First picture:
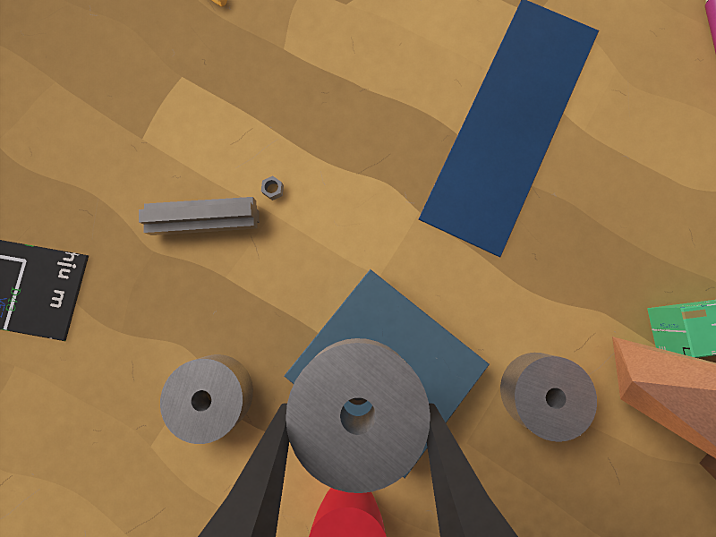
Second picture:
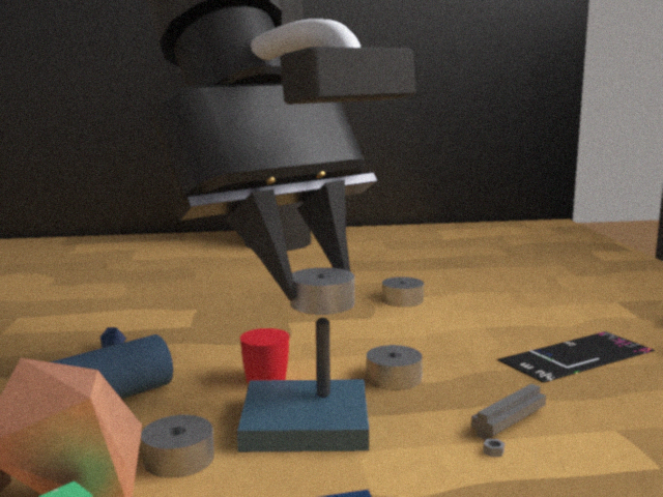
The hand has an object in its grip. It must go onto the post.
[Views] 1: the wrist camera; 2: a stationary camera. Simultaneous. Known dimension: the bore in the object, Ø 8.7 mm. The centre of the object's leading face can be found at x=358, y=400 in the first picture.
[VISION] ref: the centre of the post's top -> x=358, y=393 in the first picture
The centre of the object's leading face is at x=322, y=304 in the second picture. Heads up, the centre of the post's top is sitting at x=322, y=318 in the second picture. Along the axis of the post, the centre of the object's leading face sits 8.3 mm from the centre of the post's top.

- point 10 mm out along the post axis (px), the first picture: x=358, y=401
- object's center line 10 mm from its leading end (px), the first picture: x=358, y=409
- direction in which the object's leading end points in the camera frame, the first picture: [0.00, 0.12, 0.99]
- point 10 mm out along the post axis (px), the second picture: x=322, y=301
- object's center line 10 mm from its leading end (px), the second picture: x=322, y=286
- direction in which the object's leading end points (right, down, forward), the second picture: [0.01, 0.97, 0.24]
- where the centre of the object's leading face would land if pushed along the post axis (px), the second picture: x=322, y=318
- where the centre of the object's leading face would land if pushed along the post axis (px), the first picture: x=358, y=393
